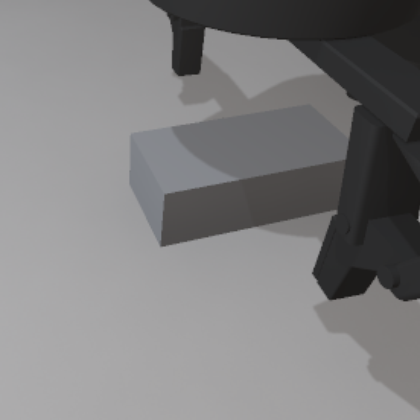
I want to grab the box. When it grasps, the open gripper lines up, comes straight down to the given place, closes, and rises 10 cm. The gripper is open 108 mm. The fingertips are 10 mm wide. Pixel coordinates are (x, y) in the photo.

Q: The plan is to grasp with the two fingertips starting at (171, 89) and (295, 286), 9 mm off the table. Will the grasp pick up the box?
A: Yes
